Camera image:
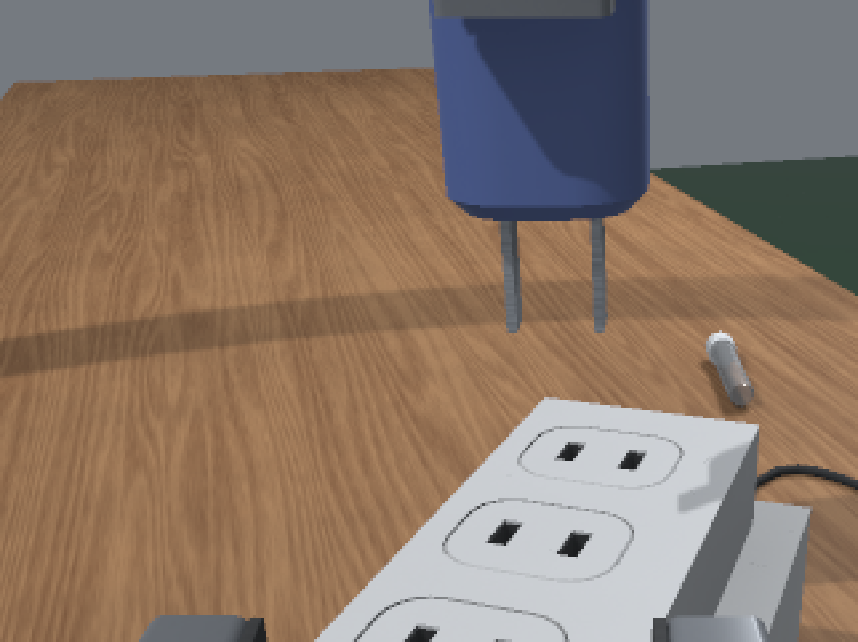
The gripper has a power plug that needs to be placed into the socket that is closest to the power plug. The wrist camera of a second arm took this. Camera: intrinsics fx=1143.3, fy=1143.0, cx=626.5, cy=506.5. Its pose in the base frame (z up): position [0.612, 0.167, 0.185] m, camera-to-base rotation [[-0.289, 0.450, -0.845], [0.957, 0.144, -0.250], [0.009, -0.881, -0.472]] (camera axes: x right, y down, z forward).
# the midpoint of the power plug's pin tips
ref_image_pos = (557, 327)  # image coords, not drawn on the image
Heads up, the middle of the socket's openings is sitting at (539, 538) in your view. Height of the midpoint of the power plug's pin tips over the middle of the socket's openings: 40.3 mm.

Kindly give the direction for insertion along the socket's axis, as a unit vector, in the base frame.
[0.00, 0.00, -1.00]
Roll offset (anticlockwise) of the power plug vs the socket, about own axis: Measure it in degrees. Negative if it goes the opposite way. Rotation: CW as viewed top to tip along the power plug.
14
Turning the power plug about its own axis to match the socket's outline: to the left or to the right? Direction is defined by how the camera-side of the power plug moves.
left
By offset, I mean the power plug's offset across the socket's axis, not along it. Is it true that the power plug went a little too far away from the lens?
No
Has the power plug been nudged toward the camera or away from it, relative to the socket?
Toward it
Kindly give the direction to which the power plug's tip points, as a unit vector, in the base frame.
[0.00, 0.03, -1.00]
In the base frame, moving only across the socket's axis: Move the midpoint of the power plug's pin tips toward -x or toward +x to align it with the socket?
-x
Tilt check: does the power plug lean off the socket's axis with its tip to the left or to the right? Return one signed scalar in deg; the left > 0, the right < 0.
-2
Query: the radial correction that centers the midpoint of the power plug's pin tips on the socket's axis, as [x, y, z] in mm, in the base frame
[-5.9, -6.3, 0.0]
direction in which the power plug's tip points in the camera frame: [0.02, 0.89, 0.46]
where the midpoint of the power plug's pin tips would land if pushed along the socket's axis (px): (562, 560)
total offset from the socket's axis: 8.6 mm
